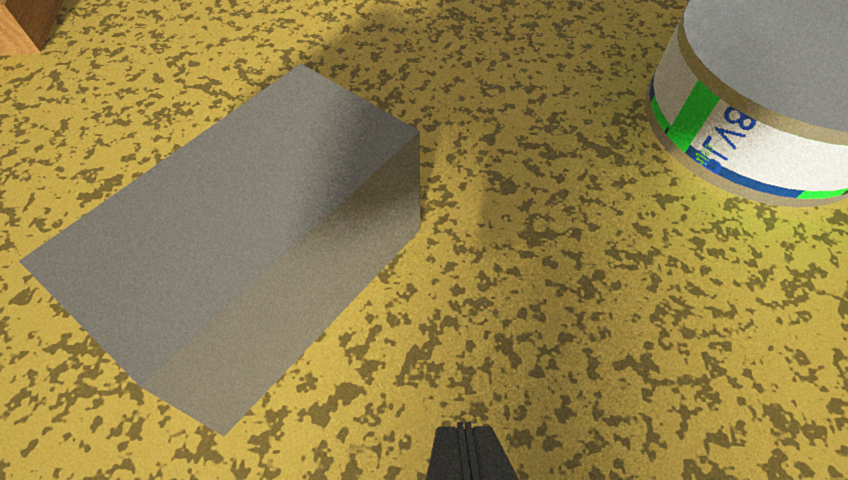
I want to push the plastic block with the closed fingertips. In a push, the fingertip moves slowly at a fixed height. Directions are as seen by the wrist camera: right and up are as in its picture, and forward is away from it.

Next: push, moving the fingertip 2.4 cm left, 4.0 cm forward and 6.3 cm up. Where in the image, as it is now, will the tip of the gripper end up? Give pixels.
(359, 152)

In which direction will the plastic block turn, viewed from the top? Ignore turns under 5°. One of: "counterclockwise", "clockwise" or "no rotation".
counterclockwise
